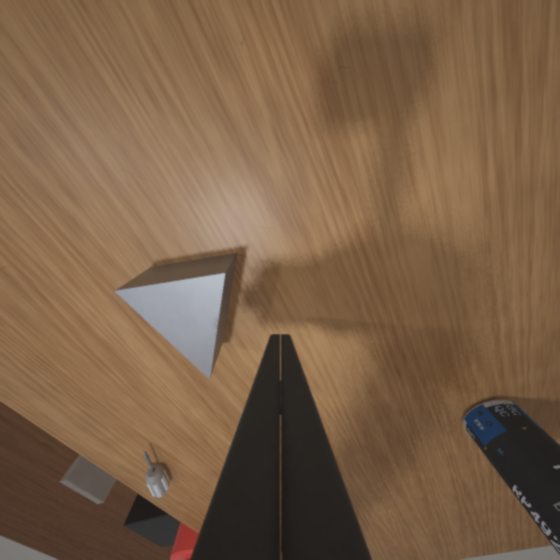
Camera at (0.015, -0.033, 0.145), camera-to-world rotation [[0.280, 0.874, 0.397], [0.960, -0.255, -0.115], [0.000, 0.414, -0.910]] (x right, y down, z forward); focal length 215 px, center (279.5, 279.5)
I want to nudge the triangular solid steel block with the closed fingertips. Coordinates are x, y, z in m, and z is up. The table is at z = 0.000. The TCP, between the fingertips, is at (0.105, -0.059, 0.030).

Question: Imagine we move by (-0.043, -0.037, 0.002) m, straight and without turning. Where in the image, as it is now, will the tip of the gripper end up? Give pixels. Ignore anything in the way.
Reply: (200, 296)

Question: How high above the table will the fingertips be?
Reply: 0.032 m

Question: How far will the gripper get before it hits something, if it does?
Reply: About 0.035 m
